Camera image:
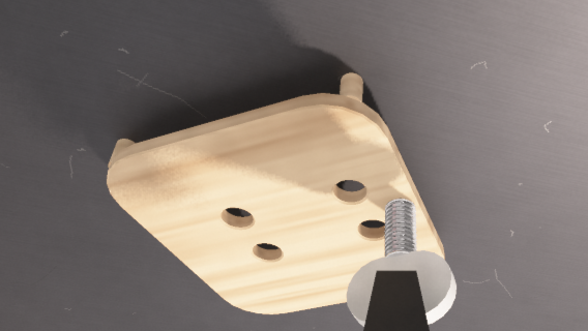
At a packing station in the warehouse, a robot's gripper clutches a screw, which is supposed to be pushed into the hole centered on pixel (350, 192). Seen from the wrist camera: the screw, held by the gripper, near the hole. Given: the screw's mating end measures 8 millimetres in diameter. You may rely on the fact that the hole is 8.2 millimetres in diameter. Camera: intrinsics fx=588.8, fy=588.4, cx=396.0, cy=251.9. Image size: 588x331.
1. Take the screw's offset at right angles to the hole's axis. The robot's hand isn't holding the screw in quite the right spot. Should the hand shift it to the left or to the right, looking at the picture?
It should shift it to the left.
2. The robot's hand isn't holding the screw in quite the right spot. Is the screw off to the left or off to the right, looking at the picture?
It's off to the right.
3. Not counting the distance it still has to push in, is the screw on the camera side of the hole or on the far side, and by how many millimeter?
On the far side, 4.9 mm.
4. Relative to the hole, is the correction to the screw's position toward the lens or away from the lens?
Toward the lens
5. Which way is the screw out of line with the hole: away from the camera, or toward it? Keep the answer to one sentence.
It is out of line away from the camera.
